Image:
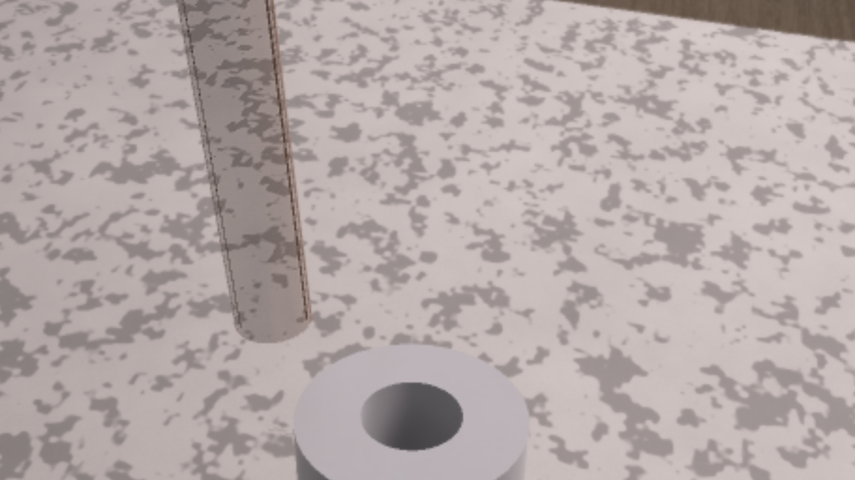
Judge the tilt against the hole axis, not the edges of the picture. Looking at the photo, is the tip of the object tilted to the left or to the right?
To the right.

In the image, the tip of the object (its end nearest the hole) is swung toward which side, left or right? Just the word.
right

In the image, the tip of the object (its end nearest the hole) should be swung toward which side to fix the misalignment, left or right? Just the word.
left

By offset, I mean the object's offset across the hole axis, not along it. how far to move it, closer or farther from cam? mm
closer, 7.5 mm

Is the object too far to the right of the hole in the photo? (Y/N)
N
